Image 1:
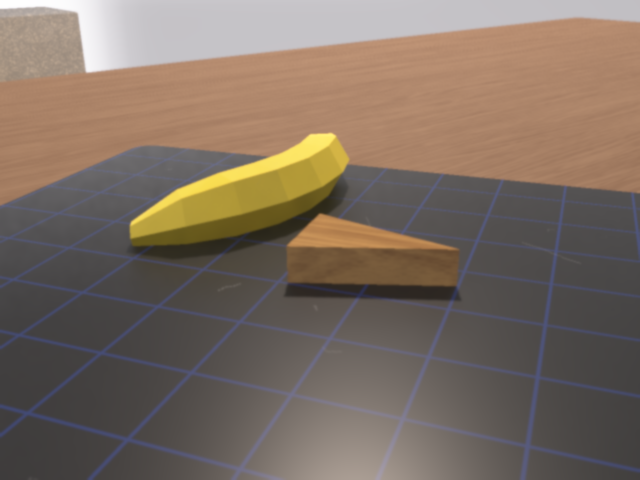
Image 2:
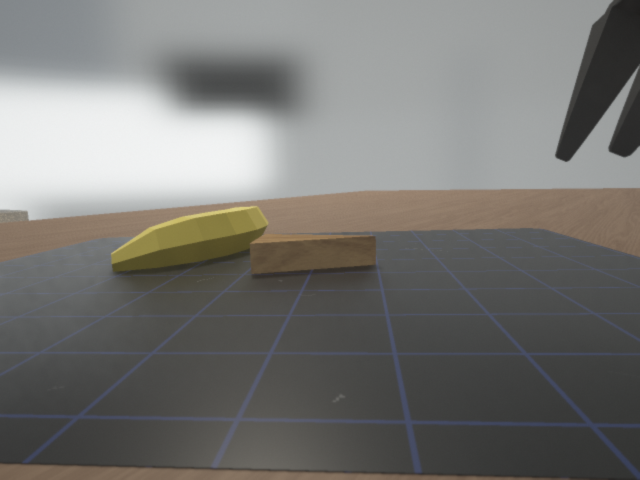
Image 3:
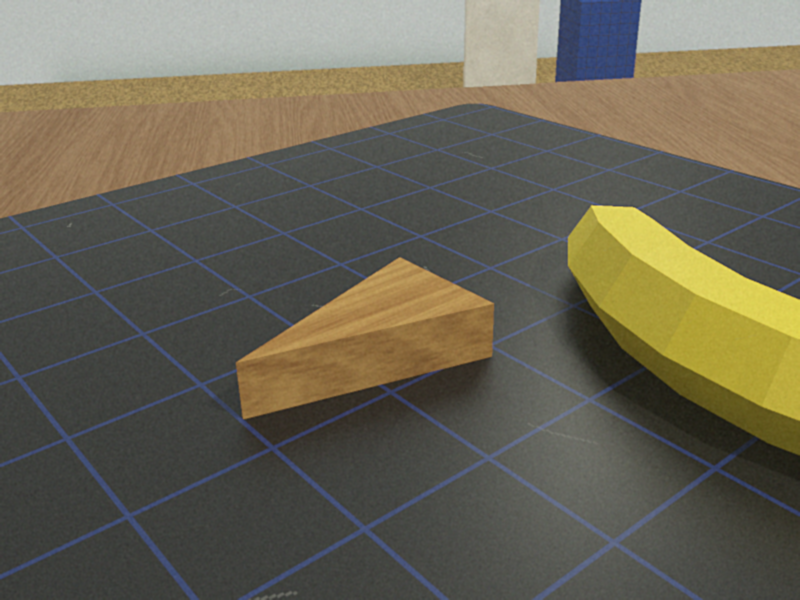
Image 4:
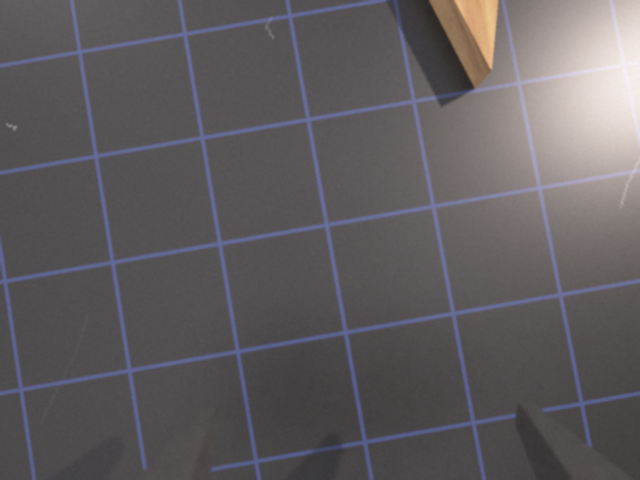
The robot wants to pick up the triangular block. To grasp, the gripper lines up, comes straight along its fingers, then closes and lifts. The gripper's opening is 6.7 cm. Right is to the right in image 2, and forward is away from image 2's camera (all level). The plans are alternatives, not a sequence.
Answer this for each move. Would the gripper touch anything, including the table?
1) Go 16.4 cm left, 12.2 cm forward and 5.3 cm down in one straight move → Yes.
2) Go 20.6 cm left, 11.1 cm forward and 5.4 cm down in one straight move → Yes.
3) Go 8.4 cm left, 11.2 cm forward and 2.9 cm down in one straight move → No.
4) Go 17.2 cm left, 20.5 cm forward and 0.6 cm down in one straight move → No.
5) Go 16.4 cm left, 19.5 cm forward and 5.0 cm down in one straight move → Yes.
